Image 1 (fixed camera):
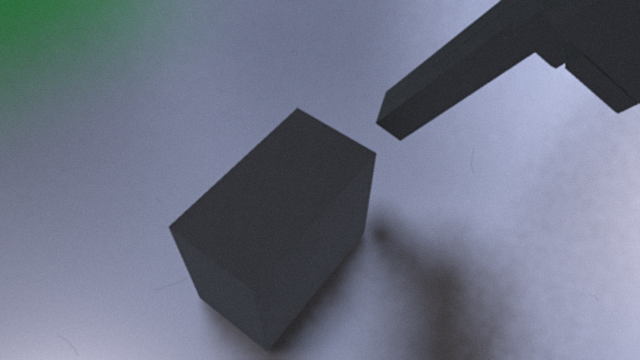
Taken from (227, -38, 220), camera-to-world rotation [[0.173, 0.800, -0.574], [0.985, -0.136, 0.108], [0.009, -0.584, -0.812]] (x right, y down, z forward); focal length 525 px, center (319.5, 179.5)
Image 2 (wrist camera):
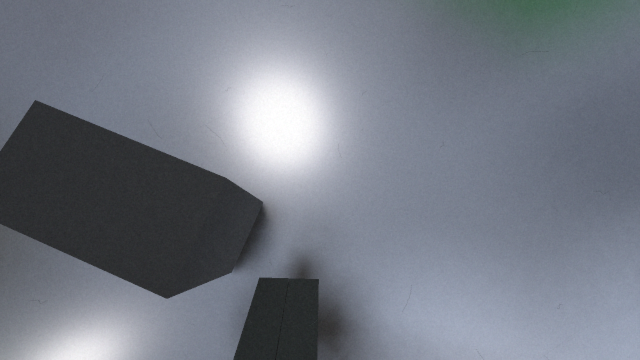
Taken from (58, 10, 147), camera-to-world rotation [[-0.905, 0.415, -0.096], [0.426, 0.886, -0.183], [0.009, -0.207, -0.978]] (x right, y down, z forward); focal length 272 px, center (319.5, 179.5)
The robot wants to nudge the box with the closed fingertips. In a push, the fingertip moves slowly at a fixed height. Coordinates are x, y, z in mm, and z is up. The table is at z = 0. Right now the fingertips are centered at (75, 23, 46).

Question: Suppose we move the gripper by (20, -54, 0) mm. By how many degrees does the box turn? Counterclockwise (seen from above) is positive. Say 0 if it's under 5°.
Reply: 22
